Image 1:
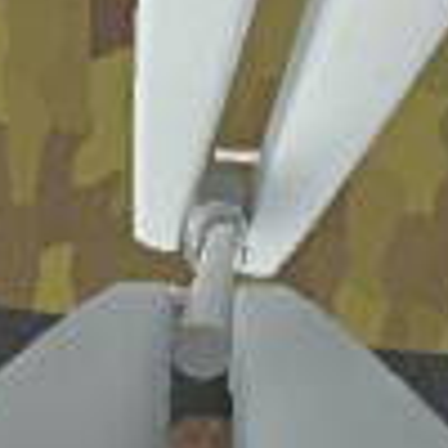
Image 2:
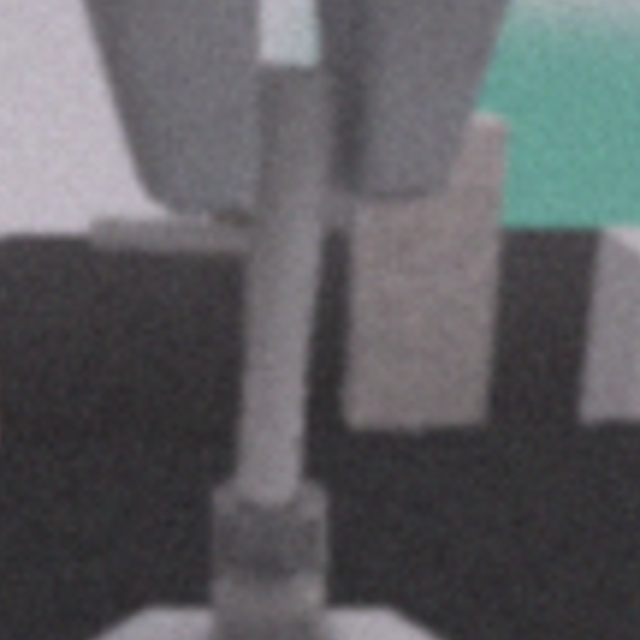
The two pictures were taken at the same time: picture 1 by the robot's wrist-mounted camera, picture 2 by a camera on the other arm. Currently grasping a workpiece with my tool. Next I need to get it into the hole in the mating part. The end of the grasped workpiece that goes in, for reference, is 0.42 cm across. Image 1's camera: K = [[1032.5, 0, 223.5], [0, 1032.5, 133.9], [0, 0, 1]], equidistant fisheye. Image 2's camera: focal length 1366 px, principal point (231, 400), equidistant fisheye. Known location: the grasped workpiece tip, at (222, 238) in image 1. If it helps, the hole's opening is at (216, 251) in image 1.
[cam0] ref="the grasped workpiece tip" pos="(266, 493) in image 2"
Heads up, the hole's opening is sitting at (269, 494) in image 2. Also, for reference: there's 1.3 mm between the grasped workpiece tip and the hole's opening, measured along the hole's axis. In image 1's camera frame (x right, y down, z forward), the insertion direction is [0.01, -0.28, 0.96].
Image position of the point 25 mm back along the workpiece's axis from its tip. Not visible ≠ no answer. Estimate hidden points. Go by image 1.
(205, 329)
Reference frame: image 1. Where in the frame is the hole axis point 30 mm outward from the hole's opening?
(210, 359)
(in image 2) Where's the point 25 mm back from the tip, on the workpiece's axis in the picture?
(288, 141)
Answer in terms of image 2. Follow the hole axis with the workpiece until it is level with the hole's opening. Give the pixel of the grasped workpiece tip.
(266, 509)
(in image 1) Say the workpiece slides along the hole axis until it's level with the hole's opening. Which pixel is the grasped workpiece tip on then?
(222, 234)
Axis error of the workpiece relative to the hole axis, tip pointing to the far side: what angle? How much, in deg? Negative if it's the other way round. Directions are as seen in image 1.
-2
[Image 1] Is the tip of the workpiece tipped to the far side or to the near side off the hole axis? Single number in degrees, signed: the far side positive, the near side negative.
-2
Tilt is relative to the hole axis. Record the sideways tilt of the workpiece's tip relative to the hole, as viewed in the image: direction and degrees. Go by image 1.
Right, 4°
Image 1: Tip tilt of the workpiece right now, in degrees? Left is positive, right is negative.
-4°
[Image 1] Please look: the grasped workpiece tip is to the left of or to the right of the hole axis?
Right
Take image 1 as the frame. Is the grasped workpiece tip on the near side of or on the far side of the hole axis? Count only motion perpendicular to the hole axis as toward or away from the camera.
Near side
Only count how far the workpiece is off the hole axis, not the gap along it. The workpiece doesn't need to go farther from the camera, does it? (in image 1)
Yes, it does.
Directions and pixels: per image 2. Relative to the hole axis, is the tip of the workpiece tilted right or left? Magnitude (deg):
Left, 3°
